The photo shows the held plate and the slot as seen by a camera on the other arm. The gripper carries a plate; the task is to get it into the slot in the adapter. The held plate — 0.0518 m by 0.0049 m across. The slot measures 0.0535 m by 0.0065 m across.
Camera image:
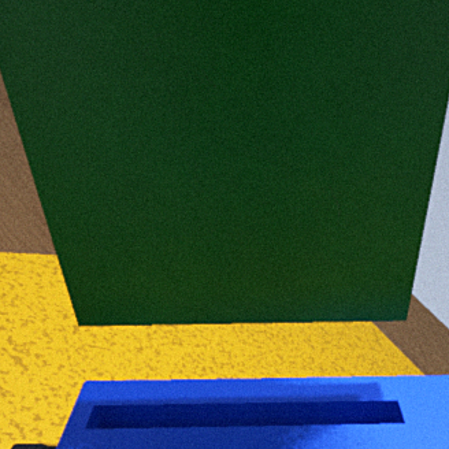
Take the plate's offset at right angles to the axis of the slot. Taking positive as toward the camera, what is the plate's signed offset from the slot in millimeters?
-7.2 mm
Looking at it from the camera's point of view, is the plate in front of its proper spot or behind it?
behind
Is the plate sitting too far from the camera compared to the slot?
Yes
